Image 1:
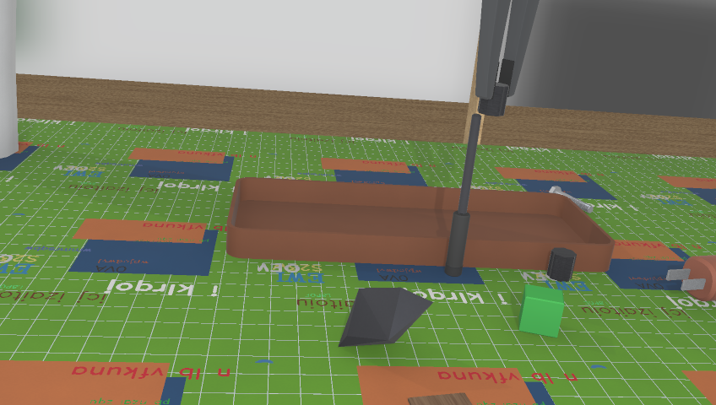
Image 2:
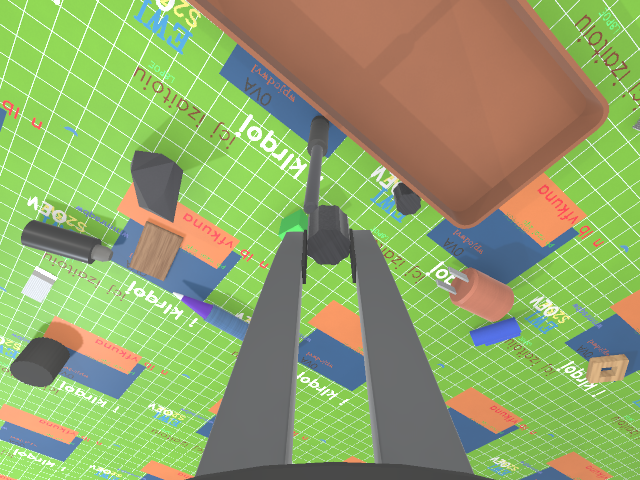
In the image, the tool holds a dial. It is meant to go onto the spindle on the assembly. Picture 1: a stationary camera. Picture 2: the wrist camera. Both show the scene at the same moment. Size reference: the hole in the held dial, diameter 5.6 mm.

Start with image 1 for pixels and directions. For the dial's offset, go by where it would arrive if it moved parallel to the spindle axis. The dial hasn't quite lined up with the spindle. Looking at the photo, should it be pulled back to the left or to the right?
It should be pulled back to the left.

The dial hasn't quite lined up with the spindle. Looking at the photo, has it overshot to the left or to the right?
It has overshot to the right.

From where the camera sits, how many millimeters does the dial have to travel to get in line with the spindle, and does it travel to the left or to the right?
7.2 mm, to the left

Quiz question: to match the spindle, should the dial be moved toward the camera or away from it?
Toward it

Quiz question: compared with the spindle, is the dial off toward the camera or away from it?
Away from it

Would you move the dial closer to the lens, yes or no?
Yes
